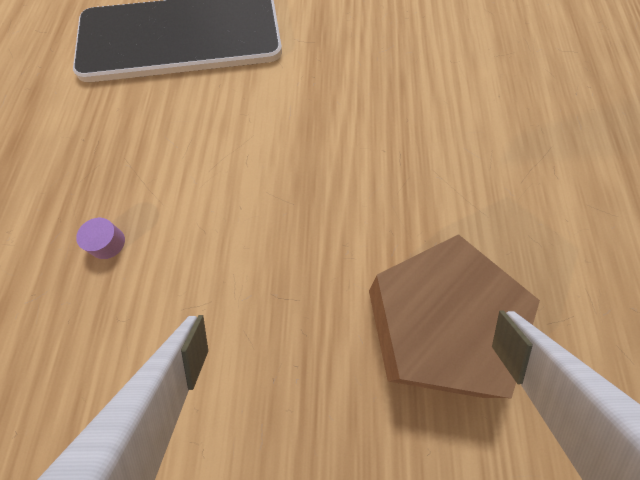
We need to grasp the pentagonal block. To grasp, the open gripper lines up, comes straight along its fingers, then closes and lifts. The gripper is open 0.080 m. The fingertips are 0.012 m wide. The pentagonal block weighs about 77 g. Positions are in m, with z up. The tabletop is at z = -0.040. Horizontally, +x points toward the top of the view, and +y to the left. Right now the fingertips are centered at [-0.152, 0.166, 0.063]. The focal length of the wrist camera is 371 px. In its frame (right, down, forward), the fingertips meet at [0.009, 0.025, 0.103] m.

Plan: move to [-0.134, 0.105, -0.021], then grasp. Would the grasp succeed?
Yes.
